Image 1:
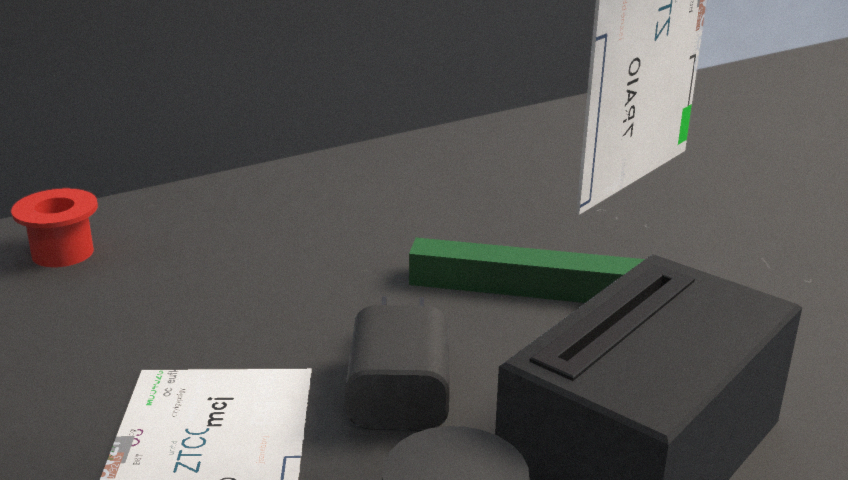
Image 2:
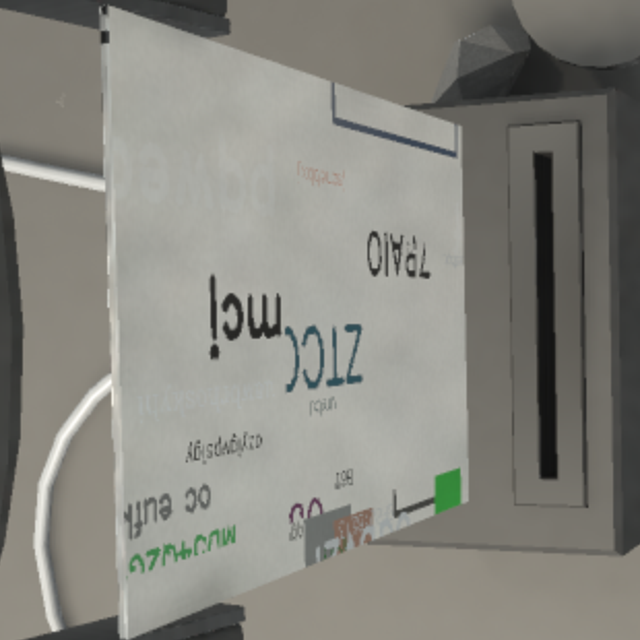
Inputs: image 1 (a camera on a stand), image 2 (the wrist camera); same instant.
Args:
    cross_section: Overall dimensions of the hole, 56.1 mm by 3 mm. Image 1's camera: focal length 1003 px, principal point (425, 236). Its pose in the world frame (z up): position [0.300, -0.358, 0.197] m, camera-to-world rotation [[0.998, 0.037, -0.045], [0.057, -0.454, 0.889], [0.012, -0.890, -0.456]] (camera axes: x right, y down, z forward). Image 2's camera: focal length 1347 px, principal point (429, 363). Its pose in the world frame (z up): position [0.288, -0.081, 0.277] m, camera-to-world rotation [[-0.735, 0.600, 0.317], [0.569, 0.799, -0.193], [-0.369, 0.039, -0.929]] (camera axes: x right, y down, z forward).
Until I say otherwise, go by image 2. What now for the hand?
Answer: It's lined up and straight, so push it straight in.
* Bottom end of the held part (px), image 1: (634, 180)
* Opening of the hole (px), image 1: (618, 314)
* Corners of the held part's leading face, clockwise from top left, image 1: (579, 212), (679, 152), (682, 152), (582, 213)
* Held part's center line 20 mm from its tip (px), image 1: (643, 105)
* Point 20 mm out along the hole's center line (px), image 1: (625, 249)
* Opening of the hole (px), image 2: (545, 315)
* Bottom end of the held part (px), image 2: (462, 314)
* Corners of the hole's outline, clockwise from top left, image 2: (534, 152), (551, 151), (556, 478), (540, 477)
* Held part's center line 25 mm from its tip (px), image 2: (394, 316)
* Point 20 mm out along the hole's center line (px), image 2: (509, 316)
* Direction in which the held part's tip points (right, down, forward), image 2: [0.37, -0.04, 0.93]
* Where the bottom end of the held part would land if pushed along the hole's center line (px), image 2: (543, 313)
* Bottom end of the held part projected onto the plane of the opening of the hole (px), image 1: (618, 315)
